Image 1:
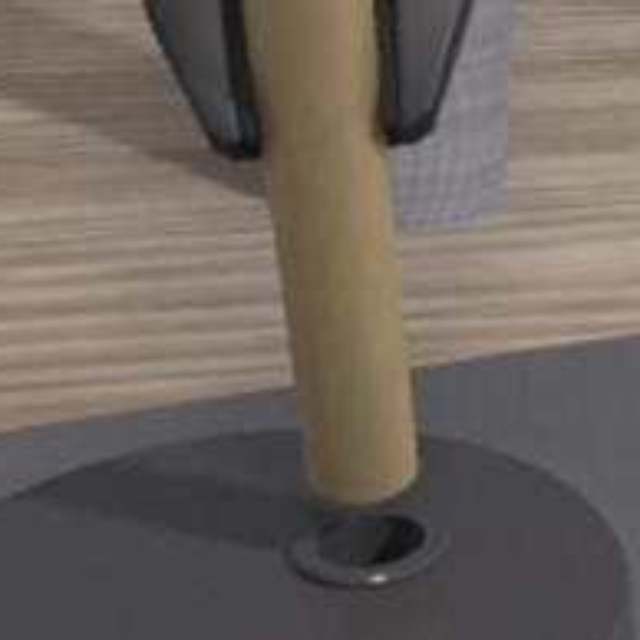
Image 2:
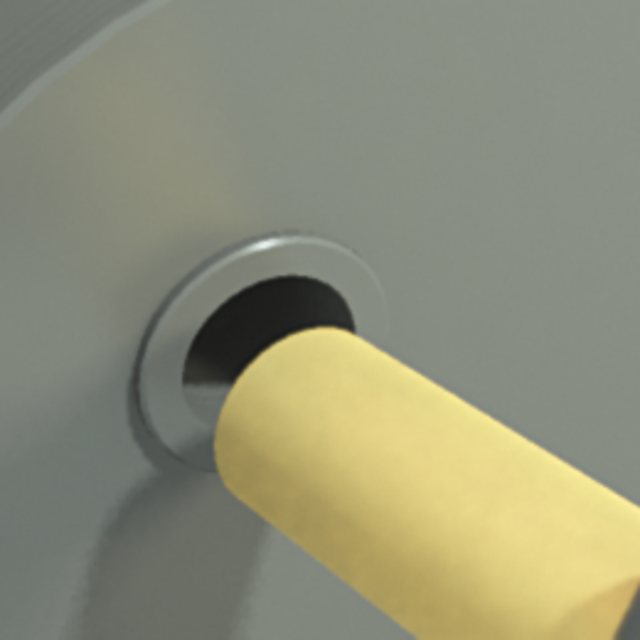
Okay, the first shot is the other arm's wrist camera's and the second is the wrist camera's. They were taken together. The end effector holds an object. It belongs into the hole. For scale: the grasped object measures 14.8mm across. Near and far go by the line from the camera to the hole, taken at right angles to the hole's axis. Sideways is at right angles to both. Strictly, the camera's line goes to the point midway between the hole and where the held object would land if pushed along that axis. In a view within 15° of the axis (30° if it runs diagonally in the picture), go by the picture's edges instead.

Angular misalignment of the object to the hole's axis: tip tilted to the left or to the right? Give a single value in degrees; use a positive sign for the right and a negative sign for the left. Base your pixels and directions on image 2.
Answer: -8
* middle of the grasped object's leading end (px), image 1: (362, 470)
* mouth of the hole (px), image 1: (370, 540)
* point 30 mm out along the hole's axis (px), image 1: (343, 333)
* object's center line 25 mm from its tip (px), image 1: (342, 306)
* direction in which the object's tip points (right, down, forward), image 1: [0.06, 0.74, 0.67]
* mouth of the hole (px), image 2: (271, 357)
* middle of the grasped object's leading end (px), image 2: (301, 417)
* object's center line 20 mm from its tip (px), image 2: (444, 516)
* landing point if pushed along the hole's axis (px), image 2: (255, 366)
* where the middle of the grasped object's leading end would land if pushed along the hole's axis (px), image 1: (370, 535)
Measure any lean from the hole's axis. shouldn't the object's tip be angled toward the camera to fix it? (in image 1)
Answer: yes
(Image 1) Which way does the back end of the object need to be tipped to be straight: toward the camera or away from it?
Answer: The back end needs to be tipped away from the camera.
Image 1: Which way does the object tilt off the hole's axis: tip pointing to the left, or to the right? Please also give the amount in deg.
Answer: 1 degree left
